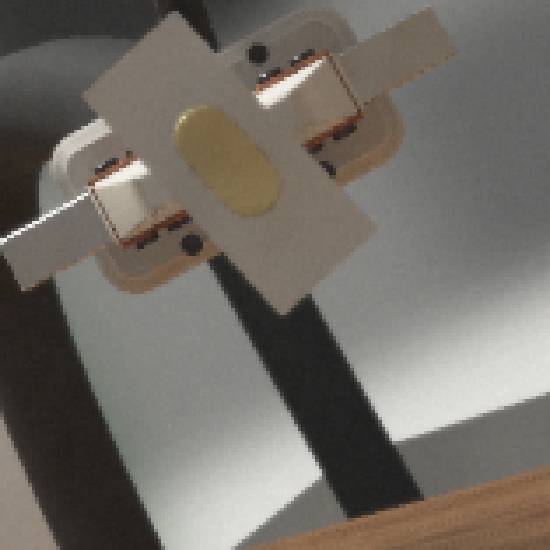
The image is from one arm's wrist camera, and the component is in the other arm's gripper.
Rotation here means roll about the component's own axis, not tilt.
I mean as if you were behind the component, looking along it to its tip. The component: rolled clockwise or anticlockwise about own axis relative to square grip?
Clockwise
